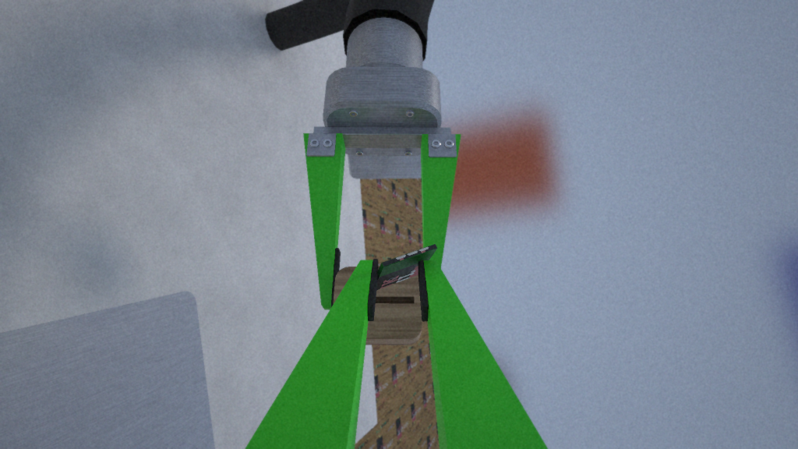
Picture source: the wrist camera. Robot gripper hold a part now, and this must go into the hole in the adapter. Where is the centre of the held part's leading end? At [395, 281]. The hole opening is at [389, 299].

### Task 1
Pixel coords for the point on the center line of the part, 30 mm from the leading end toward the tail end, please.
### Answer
[409, 256]
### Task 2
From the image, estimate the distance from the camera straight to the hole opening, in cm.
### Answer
20.5 cm
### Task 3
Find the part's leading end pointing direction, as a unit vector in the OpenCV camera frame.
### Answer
[-0.20, 0.45, 0.87]
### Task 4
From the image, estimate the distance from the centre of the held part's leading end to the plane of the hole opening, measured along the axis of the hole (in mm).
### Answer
23 mm
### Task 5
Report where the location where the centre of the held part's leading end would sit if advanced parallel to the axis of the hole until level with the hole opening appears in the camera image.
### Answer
[395, 296]
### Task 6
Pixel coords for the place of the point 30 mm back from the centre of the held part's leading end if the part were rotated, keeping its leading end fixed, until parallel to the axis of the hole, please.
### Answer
[394, 255]
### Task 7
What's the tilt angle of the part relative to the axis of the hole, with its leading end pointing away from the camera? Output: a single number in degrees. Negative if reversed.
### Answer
1
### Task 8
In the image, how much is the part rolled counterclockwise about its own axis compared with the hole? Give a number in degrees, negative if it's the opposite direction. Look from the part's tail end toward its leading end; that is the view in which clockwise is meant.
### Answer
24
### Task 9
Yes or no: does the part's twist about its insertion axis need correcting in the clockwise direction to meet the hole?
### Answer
Yes
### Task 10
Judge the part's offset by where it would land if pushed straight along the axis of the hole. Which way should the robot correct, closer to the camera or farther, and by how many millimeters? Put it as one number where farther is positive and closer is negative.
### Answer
-2 mm
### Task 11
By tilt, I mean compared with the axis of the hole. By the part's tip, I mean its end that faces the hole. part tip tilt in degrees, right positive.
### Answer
-11
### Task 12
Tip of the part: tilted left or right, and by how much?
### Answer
Left by 11°
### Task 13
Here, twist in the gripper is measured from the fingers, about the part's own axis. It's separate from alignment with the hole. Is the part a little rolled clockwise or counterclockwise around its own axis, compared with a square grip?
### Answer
counterclockwise
